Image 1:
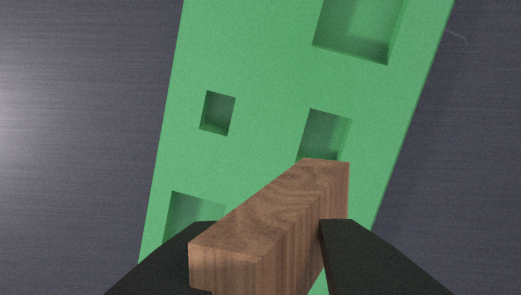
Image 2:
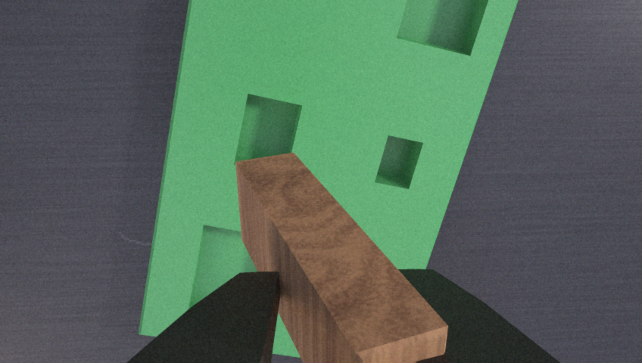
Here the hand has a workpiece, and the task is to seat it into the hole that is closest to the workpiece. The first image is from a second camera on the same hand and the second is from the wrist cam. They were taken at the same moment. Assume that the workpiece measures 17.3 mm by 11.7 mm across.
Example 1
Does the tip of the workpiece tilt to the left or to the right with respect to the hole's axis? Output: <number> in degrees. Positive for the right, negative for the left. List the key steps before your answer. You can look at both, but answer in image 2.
Tip at [266, 195]
30 mm back along its center line: [321, 278]
If it were straight, that would be at [264, 271]
The difference has a component of 58.3 px to the right
At about 6.56 px/mm, that's 58.3 / 6.56 = 8.9 mm
Its back end leans asin(8.9 / 30) = 17° that way, so its tip points to the left
=> -17
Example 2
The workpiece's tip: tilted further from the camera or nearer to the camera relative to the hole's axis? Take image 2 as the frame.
nearer
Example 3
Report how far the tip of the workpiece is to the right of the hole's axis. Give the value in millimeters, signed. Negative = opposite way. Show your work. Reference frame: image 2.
Tip at [266, 195], hole at [267, 135]
Gap along the axis ≈ 42.6 mm
Pushed straight in, it lands at [268, 135]
Its miss has a component of 0.6 px to the right
Scale that way ≈ 3.71 px/mm
Offset = 0.6 / 3.71 = 0.2 mm
=> 0.2
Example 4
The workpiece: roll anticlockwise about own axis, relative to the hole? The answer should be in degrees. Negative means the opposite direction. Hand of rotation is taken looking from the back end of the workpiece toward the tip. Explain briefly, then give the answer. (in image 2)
Across its tip, its midline runs from [240, 200] to [291, 190]
Matched to the hole, that would run from [241, 193] to [290, 196]
So it's rolled about 15° anticlockwise
=> 15
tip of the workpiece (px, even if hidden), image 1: [326, 192]
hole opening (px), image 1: [323, 141]
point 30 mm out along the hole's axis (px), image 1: [325, 173]
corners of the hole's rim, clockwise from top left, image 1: [310, 108], [353, 119], [335, 173], [294, 163]
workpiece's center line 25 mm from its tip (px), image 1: [293, 228]
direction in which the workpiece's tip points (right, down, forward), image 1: [0.39, -0.21, 0.90]
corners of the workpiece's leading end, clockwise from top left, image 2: [238, 163], [289, 154], [292, 224], [243, 234]
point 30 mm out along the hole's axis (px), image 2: [266, 174]
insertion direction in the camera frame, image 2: [-0.08, -0.36, 0.93]
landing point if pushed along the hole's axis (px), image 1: [322, 141]
